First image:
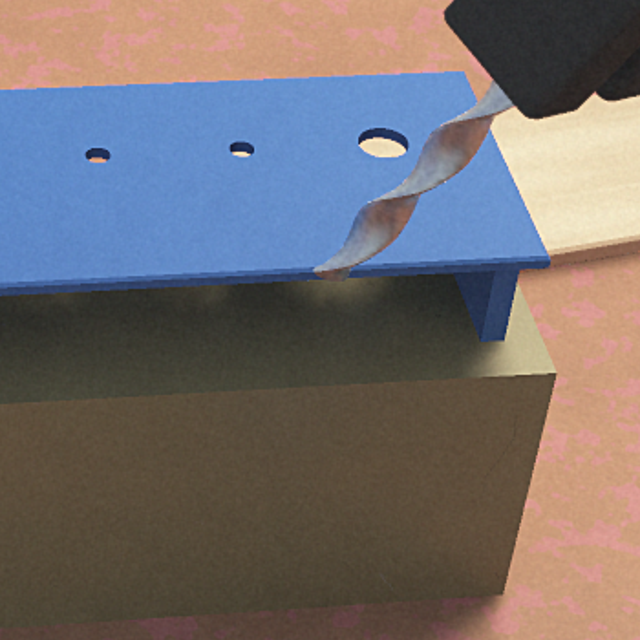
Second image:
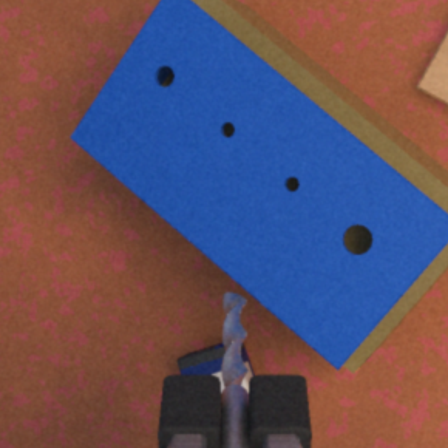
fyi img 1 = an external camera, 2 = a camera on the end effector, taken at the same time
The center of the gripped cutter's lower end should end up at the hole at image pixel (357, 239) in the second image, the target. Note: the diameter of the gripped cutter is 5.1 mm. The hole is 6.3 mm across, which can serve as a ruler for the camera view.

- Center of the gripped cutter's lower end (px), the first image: (330, 273)
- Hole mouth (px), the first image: (383, 142)
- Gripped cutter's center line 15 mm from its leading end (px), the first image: (410, 189)
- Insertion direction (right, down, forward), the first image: [-0.03, 0.77, 0.64]
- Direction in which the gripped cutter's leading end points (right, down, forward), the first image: [-0.50, 0.61, 0.62]
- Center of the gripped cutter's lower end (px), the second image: (234, 298)
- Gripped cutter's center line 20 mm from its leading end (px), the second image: (234, 350)
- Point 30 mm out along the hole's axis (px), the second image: (325, 251)
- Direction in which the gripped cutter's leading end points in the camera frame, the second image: [0.00, -0.57, 0.82]
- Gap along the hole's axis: 1.2 mm
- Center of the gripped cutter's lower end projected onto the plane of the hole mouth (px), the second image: (236, 297)
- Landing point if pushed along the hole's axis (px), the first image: (329, 282)
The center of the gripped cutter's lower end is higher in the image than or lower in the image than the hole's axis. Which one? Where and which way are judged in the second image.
Lower
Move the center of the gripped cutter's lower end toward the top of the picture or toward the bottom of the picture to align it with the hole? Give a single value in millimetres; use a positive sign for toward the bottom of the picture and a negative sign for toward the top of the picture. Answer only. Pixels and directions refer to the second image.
-2.0
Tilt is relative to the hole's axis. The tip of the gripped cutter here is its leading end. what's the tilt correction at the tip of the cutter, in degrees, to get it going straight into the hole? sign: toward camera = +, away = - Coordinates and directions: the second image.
+7°
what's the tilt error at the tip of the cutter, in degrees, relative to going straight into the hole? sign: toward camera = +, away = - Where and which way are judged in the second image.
-7°
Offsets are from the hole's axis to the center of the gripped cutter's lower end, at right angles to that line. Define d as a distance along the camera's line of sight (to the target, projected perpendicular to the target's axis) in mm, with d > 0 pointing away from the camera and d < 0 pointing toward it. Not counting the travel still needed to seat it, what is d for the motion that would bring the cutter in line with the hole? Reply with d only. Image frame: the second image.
-29.0
